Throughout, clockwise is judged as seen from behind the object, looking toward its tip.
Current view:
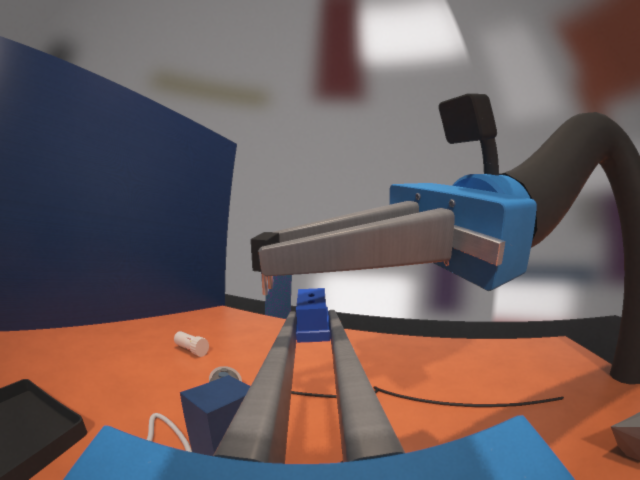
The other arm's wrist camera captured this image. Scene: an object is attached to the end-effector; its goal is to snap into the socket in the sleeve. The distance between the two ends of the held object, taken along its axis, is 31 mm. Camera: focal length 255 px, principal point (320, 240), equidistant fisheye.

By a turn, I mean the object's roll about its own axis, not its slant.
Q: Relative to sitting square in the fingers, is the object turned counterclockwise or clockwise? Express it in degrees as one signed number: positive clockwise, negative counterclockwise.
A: 29

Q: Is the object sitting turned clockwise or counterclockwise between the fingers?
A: Clockwise

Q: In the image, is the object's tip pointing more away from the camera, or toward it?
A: Away
